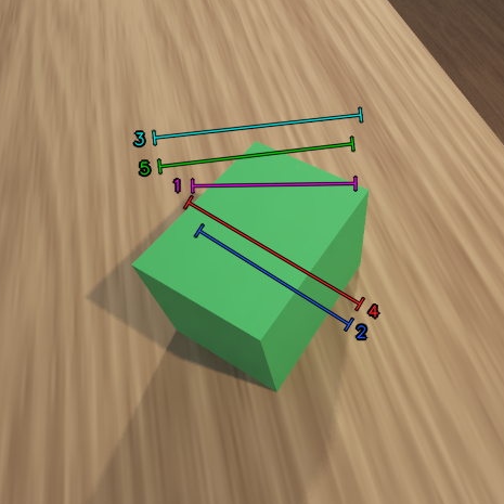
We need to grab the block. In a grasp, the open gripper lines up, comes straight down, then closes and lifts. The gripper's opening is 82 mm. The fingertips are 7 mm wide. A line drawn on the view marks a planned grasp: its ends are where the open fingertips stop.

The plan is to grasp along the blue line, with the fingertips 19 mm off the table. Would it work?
Yes
